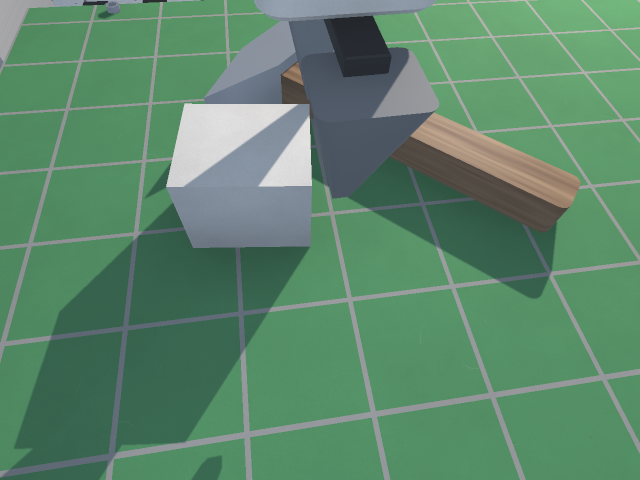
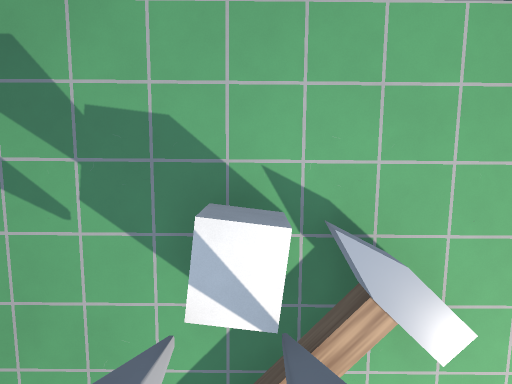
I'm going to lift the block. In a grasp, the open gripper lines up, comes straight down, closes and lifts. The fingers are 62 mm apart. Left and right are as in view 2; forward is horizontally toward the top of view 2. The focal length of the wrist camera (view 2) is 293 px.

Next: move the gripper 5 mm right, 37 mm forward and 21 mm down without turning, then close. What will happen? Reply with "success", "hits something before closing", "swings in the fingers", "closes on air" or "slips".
success
